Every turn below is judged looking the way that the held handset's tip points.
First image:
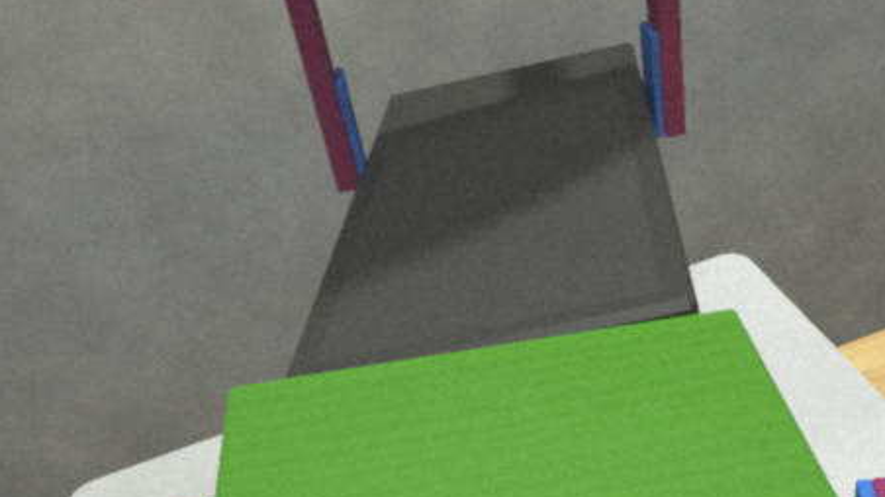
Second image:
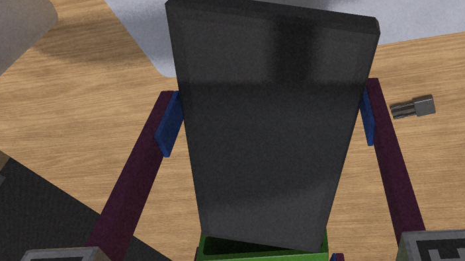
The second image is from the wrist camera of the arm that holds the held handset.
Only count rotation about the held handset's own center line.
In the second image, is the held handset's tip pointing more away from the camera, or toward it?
Away
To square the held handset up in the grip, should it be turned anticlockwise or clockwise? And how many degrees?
6.6° anticlockwise
